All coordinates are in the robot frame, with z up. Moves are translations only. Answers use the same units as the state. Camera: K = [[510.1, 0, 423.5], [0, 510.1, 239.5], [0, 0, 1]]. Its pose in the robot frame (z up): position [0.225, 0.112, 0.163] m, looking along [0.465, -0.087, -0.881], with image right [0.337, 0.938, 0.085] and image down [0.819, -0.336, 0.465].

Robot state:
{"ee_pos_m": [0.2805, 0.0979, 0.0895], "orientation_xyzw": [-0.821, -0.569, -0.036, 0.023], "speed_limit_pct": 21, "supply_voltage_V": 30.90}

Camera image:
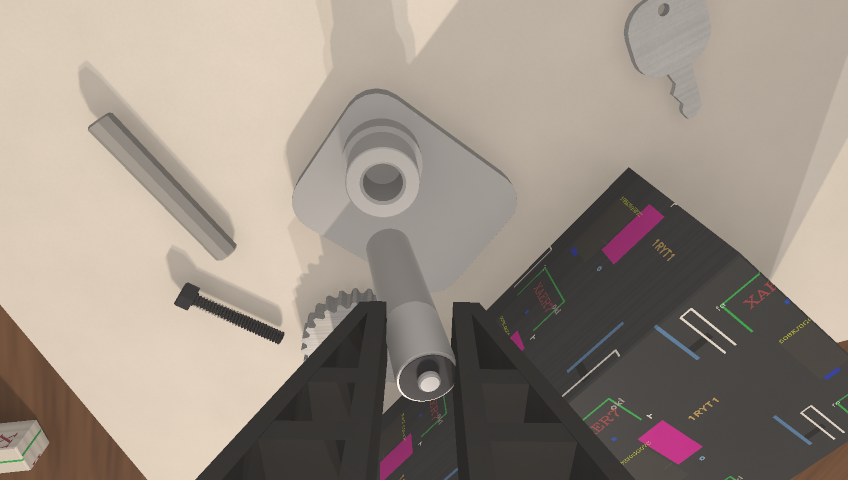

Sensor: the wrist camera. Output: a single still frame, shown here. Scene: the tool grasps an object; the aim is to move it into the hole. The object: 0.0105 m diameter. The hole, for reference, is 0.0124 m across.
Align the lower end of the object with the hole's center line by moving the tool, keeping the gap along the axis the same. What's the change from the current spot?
[0.0004, -0.0008, 0.0000]

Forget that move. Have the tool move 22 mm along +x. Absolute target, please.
[0.3025, 0.0979, 0.0895]
